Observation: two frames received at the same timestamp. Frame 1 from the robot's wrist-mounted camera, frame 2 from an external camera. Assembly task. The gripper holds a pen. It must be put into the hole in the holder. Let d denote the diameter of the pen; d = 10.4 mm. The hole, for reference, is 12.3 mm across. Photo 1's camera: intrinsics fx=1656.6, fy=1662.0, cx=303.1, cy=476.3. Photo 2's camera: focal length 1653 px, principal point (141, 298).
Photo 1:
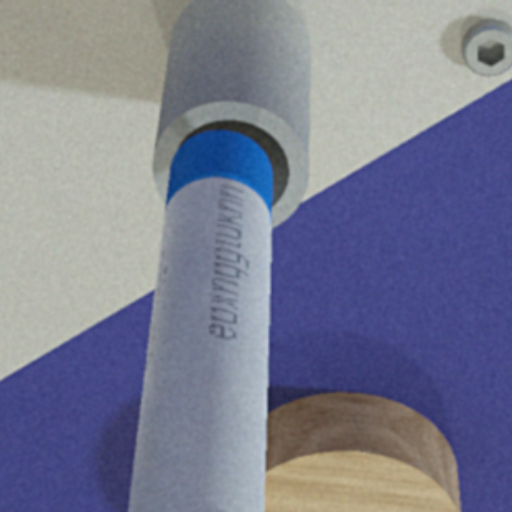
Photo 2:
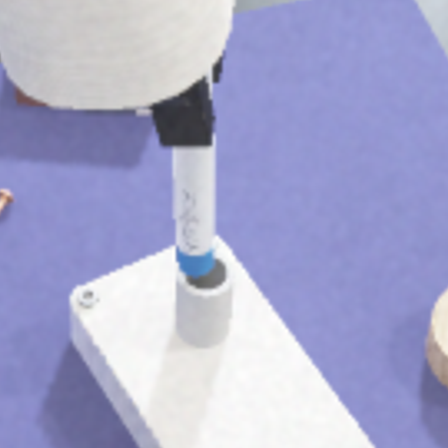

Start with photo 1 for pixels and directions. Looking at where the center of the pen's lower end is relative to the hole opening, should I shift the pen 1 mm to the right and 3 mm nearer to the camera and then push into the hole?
Not yet. That move goes the wrong way. Swing the pen's rear end 3 degrees further from the camera, pivoting on its leading end. Move the pen 1 mm to the right and 3 mm further from the camera. Then push it straight in.
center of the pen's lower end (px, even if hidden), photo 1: (221, 171)
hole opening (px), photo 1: (230, 171)
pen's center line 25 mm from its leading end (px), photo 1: (211, 312)
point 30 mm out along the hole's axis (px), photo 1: (216, 350)
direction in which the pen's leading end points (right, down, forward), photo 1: [0.00, -0.64, 0.76]
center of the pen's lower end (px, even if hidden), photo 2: (195, 263)
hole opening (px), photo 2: (205, 272)
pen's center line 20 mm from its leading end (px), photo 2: (194, 217)
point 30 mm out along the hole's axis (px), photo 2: (209, 203)
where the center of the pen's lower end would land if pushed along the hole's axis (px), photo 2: (195, 273)
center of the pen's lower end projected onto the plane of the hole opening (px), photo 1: (223, 148)
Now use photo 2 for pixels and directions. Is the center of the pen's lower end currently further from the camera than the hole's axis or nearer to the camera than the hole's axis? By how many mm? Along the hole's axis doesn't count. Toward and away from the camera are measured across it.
1 mm nearer
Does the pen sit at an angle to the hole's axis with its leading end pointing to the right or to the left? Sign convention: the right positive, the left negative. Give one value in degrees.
3
